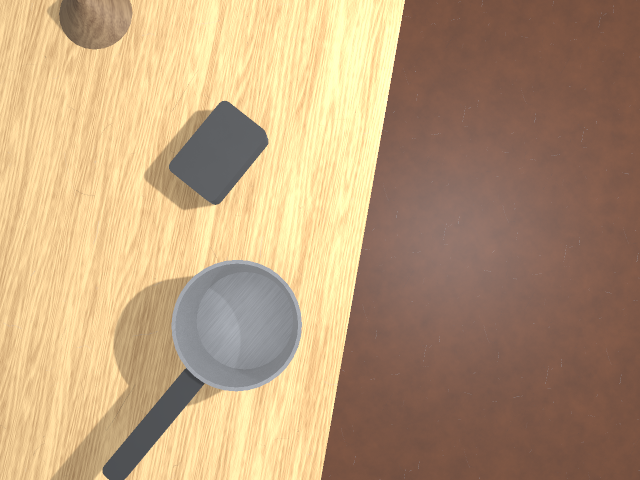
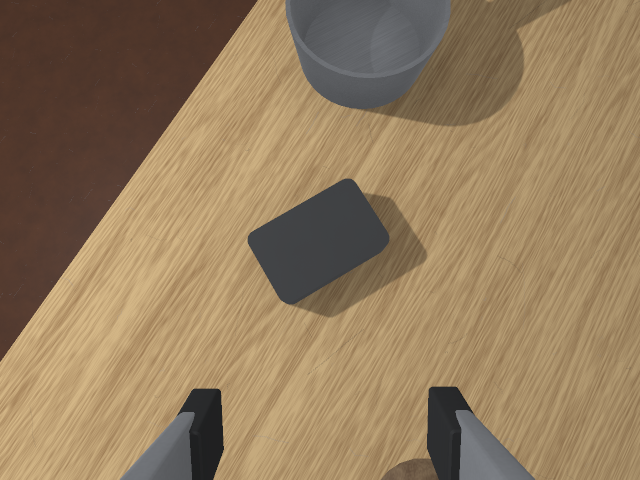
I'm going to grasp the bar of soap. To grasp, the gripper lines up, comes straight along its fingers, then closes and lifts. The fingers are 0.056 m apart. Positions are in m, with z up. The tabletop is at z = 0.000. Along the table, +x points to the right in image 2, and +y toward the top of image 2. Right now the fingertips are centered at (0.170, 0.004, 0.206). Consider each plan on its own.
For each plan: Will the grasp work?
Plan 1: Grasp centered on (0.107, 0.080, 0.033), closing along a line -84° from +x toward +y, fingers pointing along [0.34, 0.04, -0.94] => No.
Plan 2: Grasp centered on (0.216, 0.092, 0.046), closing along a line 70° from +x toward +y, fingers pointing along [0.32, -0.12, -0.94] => No.
